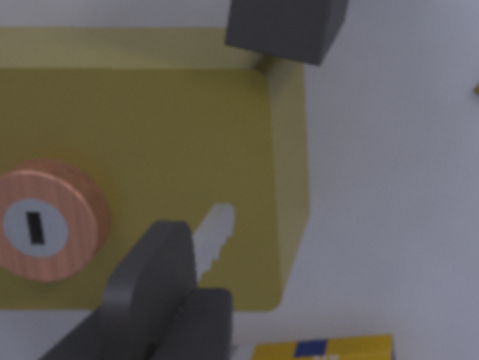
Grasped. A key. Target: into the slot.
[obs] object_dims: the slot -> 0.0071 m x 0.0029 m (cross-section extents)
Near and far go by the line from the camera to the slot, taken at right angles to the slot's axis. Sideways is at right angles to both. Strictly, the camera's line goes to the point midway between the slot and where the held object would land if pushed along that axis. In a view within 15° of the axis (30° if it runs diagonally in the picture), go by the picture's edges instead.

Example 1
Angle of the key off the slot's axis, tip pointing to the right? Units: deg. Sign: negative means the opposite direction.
1
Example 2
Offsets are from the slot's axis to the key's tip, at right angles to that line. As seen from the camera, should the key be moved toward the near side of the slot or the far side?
far
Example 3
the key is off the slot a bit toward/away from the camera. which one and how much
toward, 32.1 mm
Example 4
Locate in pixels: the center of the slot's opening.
[35, 228]
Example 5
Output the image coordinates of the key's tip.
[227, 213]
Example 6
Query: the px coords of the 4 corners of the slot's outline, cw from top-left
[25, 211], [40, 211], [45, 244], [31, 244]
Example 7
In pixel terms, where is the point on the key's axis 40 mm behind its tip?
[144, 345]
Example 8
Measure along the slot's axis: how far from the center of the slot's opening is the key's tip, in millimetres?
7.3 mm
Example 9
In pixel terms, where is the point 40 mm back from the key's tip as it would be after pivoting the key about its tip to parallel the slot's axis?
[150, 345]
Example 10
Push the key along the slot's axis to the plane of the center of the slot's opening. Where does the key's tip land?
[237, 196]
